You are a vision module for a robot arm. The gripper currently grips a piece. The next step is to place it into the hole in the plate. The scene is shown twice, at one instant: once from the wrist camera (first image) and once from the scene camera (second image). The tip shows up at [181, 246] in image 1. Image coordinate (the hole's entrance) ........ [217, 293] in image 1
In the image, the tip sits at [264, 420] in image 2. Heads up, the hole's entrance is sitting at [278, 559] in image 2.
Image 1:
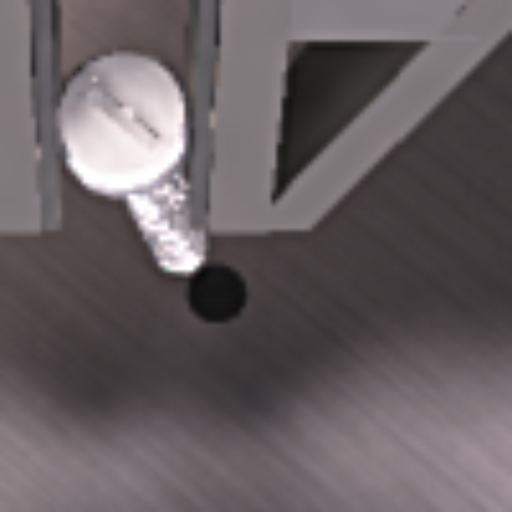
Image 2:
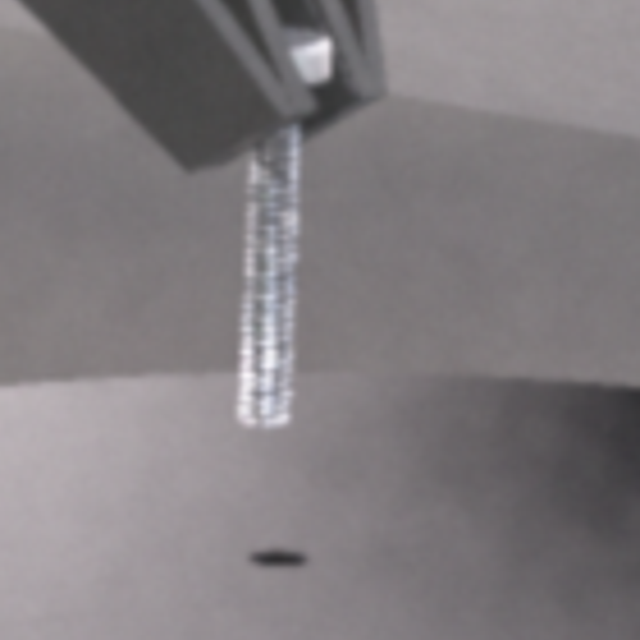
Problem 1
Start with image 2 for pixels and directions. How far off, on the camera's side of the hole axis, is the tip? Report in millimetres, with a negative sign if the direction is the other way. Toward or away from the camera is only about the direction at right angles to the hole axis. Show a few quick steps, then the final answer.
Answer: Image 2: tip at [264, 420], hole at [278, 559]
Image 1: tip at [181, 246], hole at [217, 293]
Let g be the gap along the axis, d the offset away from image 2's camera, and s the offset to the right in image 2
s ≈ -1.2 mm
In image 2 it looks 8.4 mm out along the axis: 0.96 g + 0.27 d = 8.4
In image 1 it looks -2.0 mm across the axis (right is positive): 0.92 d + 0.4 s = -2.0
Solving: g = 9.2 mm, d = -1.7 mm
Answer: 1.7

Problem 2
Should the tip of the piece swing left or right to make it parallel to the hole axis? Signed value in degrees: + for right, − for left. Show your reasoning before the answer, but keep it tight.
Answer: Tip at [264, 420]
10 mm back along its center line: [271, 262]
If it were straight, that would be at [269, 258]
The difference has a component of 1.6 px right
At about 16.78 px/mm, that's 1.6 / 16.78 = 0.1 mm
Its tail end leans asin(0.1 / 10) = 1° that way, so its tip points left
Answer: 1

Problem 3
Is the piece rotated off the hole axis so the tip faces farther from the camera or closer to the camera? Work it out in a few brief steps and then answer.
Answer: If it were straight, the piece would be seen about 76° from end-on
It's seen about 71° from end-on
Its tail end leans 76 - 71 = 5° closer to the camera, so its tip points farther from the camera
Answer: Farther
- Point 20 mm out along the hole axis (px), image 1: [216, 194]
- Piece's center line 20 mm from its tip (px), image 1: [133, 141]
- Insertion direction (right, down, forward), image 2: [0.02, 0.95, 0.31]
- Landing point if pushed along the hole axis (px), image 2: [259, 565]
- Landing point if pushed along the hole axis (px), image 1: [184, 287]

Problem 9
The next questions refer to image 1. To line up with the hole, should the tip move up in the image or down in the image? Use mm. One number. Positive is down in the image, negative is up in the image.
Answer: 0.4

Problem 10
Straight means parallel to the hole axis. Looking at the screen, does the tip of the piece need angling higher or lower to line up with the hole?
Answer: Lower
